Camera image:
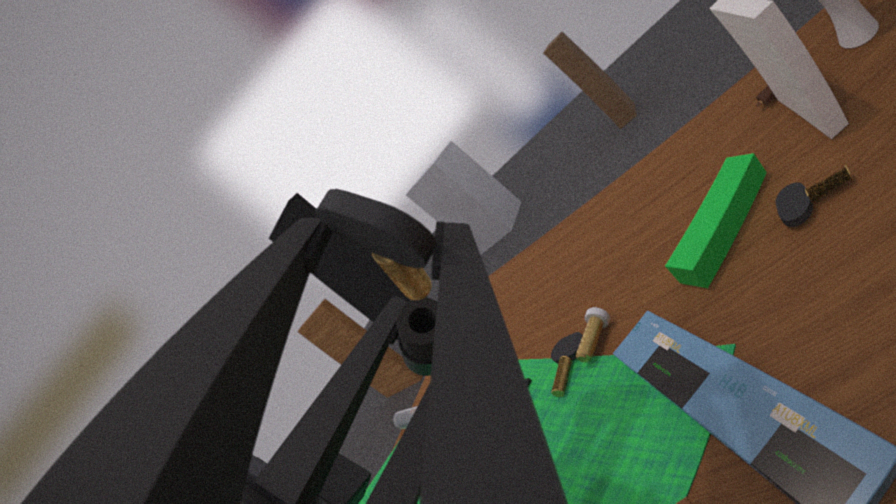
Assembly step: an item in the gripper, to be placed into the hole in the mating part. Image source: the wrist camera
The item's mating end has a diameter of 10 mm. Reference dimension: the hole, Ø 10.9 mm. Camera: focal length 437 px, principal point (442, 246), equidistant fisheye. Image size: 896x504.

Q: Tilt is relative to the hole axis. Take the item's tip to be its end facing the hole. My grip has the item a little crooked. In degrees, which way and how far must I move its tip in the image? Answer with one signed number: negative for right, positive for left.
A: 13°
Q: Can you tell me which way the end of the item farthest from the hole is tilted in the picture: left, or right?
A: Left
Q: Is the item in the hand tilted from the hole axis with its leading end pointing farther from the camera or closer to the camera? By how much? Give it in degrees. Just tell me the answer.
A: 2 degrees farther
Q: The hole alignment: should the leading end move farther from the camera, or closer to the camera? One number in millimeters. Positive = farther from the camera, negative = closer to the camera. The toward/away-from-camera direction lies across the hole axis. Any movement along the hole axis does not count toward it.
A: -1.7
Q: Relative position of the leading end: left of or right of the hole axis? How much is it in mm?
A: 0.1 mm left
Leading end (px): (417, 286)
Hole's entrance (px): (422, 320)
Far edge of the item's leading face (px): (416, 273)
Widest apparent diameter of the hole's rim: 28 px
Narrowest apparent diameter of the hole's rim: 26 px
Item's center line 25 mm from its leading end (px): (394, 256)
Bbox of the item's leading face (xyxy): [404, 273, 431, 300]
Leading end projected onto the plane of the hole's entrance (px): (421, 316)
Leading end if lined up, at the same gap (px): (418, 291)
